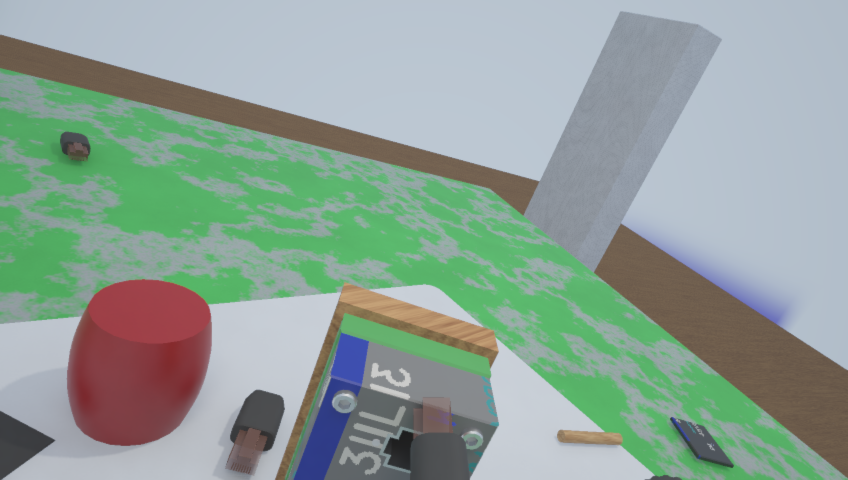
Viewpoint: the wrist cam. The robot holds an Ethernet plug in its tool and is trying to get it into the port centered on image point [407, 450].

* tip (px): (436, 415)
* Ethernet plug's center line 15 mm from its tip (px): (438, 463)
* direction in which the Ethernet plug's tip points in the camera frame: [-0.01, -0.38, 0.93]
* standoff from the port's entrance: 1.0 mm
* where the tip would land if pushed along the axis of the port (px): (435, 413)
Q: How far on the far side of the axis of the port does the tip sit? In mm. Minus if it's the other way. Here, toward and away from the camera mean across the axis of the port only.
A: -12.1
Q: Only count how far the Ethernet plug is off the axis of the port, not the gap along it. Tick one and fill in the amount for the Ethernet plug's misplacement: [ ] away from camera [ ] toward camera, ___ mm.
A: Toward camera, 12.1 mm
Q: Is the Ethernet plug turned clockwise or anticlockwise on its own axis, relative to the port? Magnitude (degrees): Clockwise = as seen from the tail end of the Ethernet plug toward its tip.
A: anticlockwise, 20 degrees
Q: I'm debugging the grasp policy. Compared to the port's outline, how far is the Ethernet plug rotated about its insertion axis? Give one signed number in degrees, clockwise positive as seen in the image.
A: -20°
